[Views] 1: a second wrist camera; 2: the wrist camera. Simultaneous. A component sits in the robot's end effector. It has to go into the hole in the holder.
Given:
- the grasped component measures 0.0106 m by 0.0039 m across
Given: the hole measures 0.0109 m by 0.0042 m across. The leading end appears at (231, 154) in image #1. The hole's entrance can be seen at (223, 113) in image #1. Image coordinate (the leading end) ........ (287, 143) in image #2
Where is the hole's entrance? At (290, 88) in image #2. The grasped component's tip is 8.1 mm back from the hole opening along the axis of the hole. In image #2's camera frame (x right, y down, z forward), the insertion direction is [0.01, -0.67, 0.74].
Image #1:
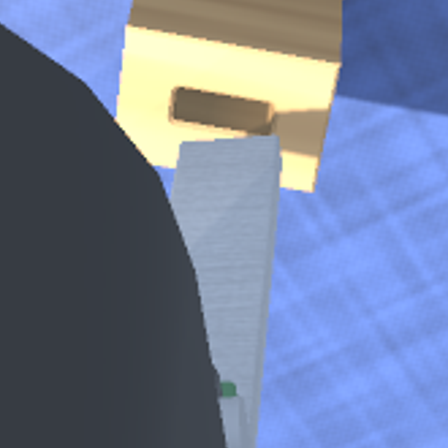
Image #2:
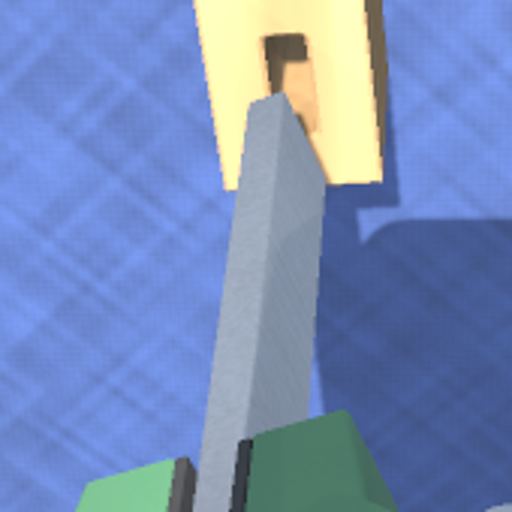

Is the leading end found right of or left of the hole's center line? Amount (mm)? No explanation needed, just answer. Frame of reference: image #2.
0.4 mm right
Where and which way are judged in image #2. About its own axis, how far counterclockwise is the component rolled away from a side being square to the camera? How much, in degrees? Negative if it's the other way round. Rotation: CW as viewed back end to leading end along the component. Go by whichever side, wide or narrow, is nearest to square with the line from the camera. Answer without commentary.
+28
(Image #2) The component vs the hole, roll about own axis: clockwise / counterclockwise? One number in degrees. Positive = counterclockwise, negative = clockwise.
+16
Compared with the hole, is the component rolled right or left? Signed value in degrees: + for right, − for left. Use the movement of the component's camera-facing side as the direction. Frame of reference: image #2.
-16
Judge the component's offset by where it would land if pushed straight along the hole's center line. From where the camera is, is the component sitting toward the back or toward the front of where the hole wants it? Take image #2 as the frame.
back
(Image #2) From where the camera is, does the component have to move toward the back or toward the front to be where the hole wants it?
front
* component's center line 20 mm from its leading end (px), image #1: (217, 258)
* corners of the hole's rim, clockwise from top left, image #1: (176, 88), (275, 106), (269, 138), (171, 121)
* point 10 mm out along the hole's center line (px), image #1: (217, 161)
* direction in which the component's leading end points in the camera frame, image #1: [0.02, -0.66, 0.75]
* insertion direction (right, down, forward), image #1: [0.01, -0.67, 0.74]
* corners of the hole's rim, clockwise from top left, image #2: (262, 39), (304, 36), (317, 135), (276, 138)
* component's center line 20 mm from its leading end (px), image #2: (275, 259)
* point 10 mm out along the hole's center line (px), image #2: (283, 141)
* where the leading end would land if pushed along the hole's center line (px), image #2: (292, 100)
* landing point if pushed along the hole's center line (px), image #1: (235, 115)
